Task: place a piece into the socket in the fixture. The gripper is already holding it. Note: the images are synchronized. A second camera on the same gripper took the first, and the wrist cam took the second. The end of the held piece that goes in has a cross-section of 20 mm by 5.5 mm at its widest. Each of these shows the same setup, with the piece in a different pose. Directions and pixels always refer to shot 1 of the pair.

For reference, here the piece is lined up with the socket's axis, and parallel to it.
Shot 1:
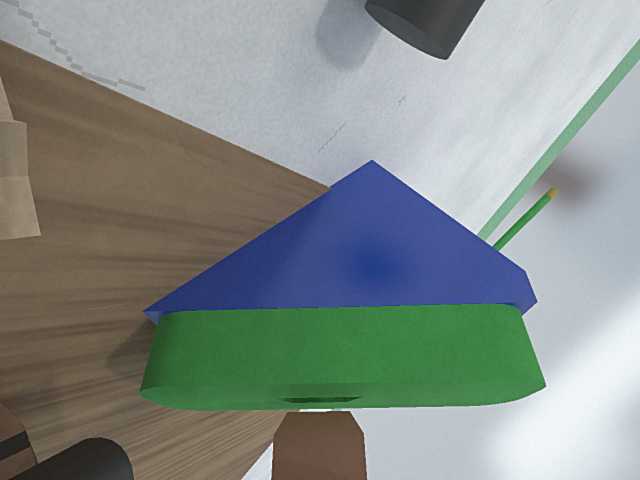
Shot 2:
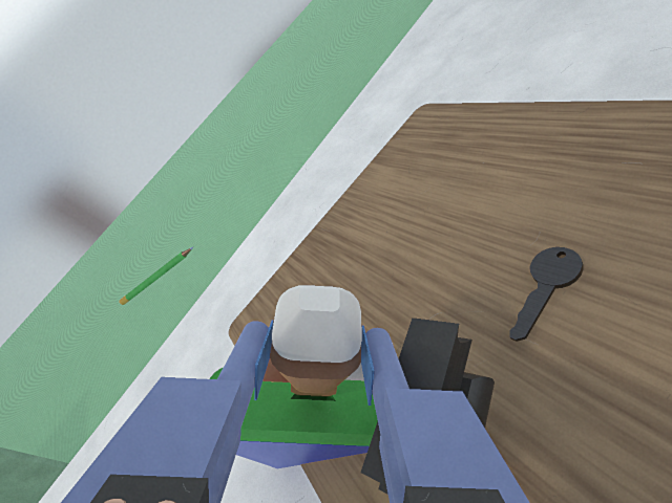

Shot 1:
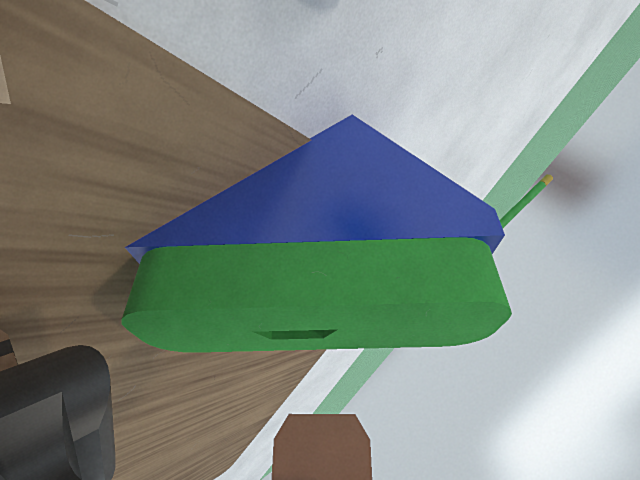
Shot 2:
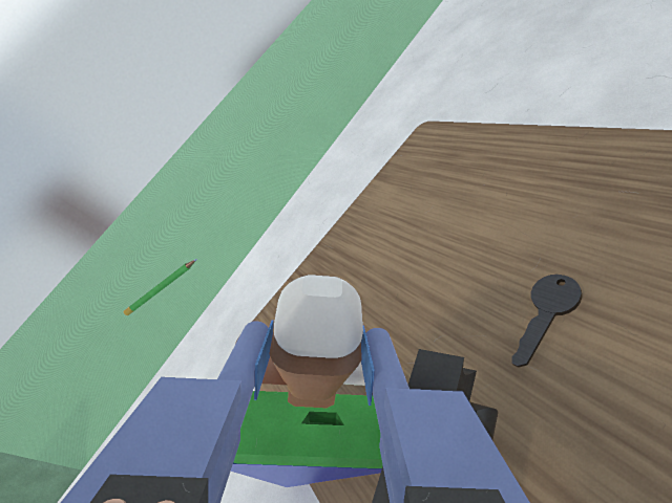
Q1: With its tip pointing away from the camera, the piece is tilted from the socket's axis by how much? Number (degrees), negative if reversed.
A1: -9
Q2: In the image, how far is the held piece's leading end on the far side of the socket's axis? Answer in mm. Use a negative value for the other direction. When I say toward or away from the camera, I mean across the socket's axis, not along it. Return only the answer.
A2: 0
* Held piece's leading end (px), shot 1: [322, 413]
